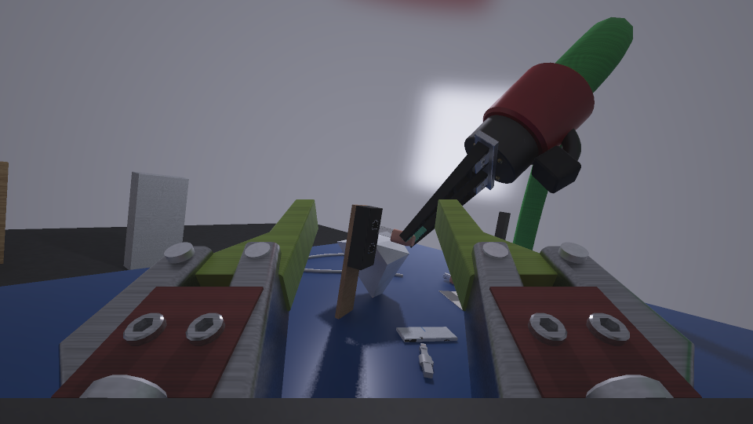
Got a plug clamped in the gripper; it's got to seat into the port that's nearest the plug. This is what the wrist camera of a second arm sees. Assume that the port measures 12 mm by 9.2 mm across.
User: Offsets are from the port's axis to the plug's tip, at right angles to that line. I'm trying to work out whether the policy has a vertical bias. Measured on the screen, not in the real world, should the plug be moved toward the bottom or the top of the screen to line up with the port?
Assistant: Top
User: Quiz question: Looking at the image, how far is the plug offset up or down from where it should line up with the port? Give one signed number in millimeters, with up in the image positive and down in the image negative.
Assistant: -4.6 mm
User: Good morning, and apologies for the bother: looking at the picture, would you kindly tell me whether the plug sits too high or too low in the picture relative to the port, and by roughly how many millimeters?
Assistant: Too low, by 4.6 mm
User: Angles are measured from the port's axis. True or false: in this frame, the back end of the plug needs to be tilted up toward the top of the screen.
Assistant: True
